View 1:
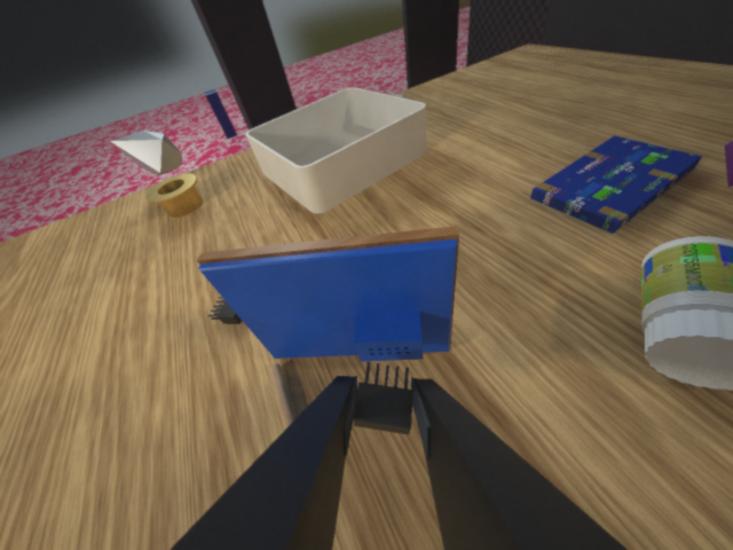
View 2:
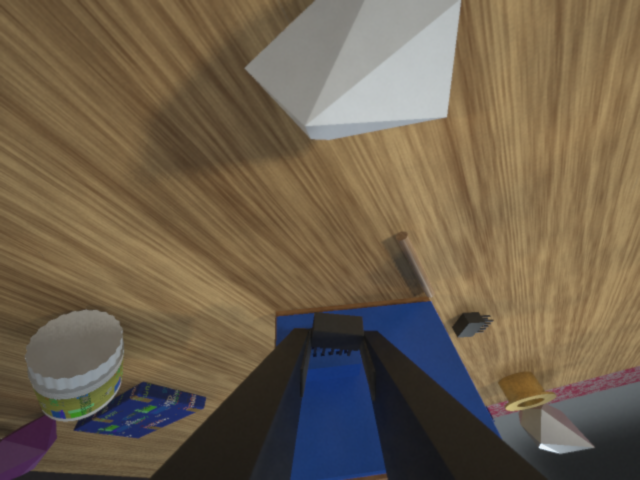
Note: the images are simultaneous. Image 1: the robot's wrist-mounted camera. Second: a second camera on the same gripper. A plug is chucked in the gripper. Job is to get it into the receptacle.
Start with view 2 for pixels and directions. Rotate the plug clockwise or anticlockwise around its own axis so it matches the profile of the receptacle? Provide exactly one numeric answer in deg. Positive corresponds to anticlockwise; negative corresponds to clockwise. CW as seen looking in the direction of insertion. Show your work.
Across its leading end, its midline runs from [313, 347] to [349, 350]
Matched to the receptacle, that would run from [313, 350] to [349, 348]
So it's rolled about 9° clockwise
So: 9
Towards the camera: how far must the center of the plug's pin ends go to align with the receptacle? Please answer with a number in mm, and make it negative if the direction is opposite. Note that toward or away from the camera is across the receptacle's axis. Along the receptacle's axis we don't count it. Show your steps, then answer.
View 2: leading end at [331, 349], receptacle at [329, 349]
View 1: leading end at [387, 367], receptacle at [389, 351]
Let g be the gap along the axis, d the offset away from view 2's camera, and s the offset to the right in view 2
s ≈ 1.0 mm
In view 2 it looks 0.0 mm out along the axis: 0.43 g + 0.9 d - 0.01 s = 0.0
In view 1 it looks 5.7 mm out along the axis: 0.89 g + 0.46 d - 0.03 s = 5.7
Solving: g = 8.5 mm, d = -4.1 mm
So: -4.1
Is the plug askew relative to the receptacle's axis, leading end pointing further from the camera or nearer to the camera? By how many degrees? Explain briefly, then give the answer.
If it were straight, the plug would be seen about 26° from end-on
It's seen about 27° from end-on
Its rear end leans 27 - 26 = 1° further from the camera, so its leading end points nearer to the camera
So: nearer, 1°
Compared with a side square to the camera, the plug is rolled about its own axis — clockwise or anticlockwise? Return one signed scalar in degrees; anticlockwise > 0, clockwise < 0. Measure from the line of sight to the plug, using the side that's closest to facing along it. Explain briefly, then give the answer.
Across its leading end, its midline runs from [313, 347] to [349, 350]
Square to the camera, that would run from [314, 343] to [349, 355]
So it's rolled about 14° anticlockwise
So: 14
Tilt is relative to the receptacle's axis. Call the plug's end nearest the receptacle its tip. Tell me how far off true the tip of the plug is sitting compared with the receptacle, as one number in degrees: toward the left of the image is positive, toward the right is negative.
6°
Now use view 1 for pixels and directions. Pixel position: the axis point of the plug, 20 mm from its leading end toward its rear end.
[381, 426]
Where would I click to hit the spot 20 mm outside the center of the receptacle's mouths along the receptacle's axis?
[390, 403]
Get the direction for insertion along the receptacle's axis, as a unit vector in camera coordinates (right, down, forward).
[0.04, -0.74, 0.68]
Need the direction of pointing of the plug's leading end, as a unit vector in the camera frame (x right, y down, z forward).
[0.15, -0.74, 0.65]
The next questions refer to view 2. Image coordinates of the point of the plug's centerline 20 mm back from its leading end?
[338, 323]
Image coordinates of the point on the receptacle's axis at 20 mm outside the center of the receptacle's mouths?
[330, 325]
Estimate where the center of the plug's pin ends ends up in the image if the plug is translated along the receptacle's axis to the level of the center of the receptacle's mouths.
[331, 358]
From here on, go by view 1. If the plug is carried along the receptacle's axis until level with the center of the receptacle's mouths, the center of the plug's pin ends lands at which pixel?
[387, 346]
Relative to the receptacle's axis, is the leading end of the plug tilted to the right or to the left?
right
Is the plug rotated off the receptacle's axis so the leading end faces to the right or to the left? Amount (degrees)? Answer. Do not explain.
right, 6°
